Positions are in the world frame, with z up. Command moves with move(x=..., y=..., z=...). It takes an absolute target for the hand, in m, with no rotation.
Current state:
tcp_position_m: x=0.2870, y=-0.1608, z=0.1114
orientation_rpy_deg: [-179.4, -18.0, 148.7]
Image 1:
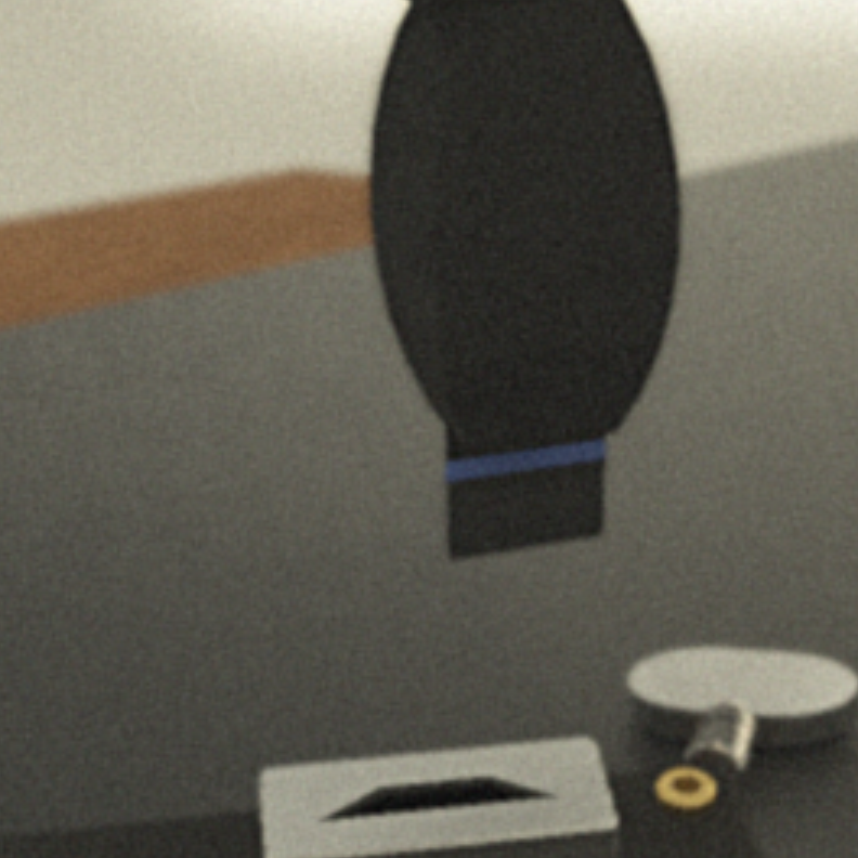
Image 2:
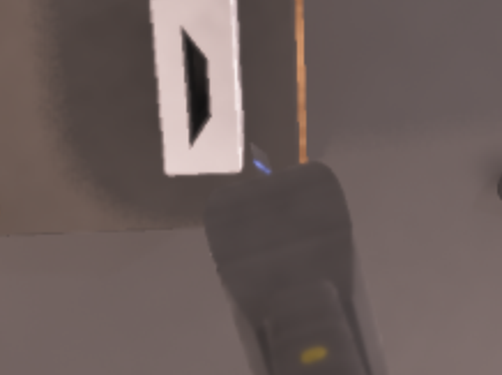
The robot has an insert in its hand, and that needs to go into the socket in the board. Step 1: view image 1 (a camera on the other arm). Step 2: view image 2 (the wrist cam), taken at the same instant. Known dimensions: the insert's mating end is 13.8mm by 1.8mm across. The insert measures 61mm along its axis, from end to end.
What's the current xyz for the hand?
x=0.2870, y=-0.1608, z=0.1114

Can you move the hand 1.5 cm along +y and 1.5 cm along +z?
move(x=0.2870, y=-0.1458, z=0.1264)
